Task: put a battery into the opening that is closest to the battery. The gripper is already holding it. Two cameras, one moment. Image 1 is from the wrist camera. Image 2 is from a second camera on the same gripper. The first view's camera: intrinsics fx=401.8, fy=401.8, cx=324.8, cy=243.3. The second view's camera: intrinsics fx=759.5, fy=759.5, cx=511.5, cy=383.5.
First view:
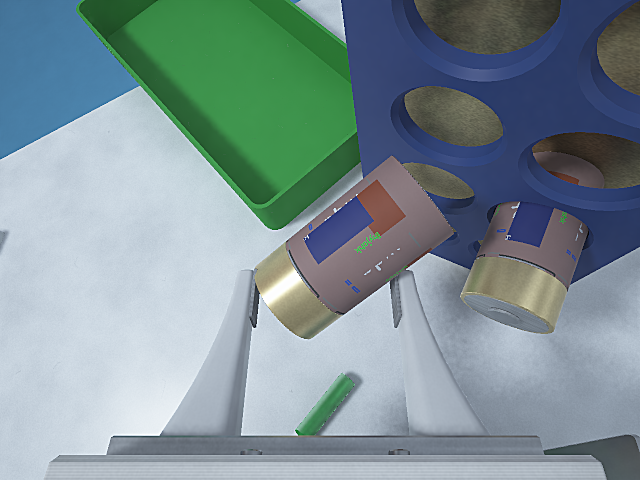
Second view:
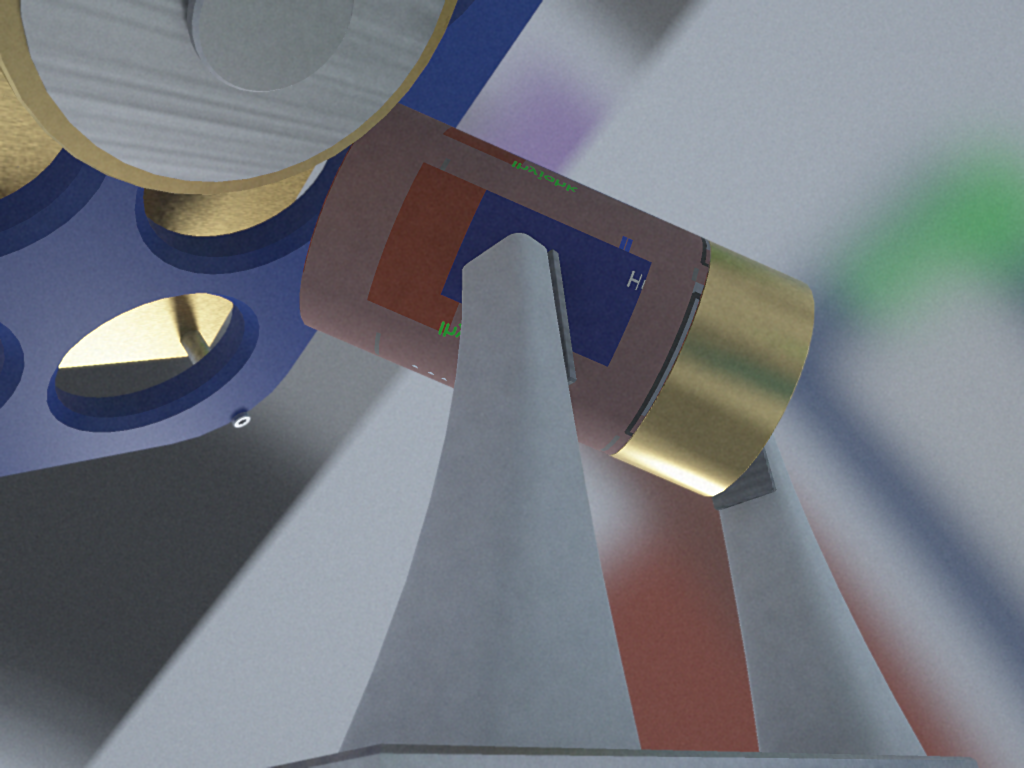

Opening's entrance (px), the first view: (445, 130)
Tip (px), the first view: (423, 193)
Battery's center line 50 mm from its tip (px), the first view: (308, 282)
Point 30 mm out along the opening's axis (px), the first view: (408, 210)
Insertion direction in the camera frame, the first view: [0.45, -0.86, 0.23]
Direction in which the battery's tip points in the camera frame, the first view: [0.77, -0.61, -0.20]
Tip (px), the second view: (352, 216)
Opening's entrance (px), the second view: (261, 186)
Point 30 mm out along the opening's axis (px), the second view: (363, 330)
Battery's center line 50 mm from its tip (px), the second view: (678, 358)
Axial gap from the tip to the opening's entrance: 18.2 mm
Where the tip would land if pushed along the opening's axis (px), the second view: (287, 130)
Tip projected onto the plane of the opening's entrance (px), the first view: (443, 149)

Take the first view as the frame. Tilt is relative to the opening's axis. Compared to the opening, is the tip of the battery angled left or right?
Right.

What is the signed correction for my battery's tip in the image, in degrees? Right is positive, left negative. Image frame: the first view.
-28°

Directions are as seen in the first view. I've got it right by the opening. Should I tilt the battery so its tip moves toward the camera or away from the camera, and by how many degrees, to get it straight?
Tip away from the camera, 22°

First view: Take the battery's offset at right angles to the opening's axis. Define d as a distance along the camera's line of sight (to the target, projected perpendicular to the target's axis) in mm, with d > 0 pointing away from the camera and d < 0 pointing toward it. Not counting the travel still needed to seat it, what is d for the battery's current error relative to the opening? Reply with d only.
10.5

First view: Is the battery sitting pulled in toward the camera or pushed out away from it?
Pushed out away from the camera, 10.5 mm.

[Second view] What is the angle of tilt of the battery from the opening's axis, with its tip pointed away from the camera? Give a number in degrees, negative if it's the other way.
-17

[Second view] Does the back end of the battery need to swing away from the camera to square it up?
No
